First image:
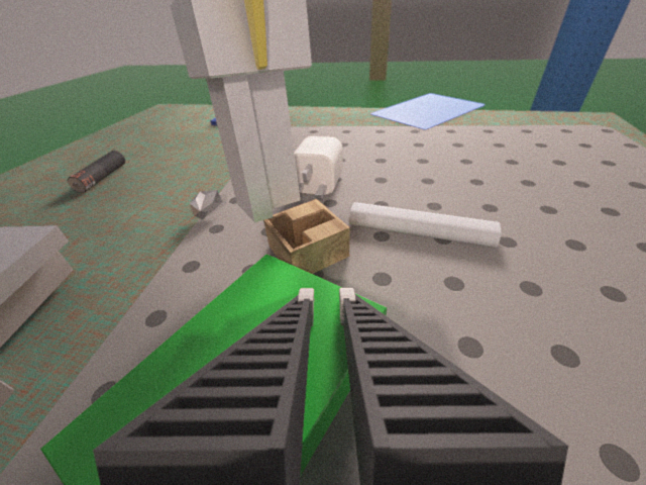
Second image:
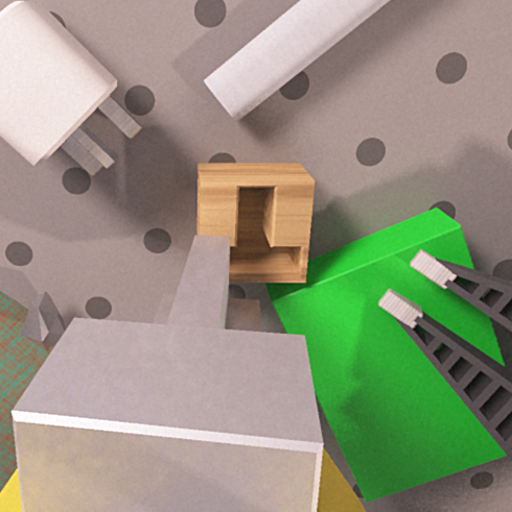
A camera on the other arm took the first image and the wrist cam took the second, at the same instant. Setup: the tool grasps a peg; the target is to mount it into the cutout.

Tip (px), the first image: [271, 204]
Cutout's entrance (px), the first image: [304, 222]
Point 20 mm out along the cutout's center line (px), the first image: [302, 197]
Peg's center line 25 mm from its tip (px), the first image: [264, 168]
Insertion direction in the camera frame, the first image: [0.05, 0.77, 0.63]
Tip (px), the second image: [211, 281]
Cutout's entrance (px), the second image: [254, 233]
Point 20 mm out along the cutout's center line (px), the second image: [262, 255]
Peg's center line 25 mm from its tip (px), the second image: [205, 313]
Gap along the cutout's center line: 11 mm
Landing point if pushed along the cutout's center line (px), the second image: [209, 268]
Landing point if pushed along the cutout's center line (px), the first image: [274, 218]
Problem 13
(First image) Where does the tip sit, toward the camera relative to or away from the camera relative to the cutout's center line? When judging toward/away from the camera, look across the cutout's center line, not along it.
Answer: Away
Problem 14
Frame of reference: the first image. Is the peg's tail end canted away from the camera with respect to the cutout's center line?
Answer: Yes
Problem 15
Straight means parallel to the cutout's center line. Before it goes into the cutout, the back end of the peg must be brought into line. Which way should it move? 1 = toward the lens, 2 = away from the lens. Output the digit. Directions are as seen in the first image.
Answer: 1
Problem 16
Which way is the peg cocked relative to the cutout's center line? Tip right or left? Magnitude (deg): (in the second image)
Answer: Right, 7 deg
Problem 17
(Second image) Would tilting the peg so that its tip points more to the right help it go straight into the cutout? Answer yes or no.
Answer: no
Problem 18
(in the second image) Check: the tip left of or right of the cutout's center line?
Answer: Left
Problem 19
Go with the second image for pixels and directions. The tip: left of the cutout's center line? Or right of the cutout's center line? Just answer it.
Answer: Left
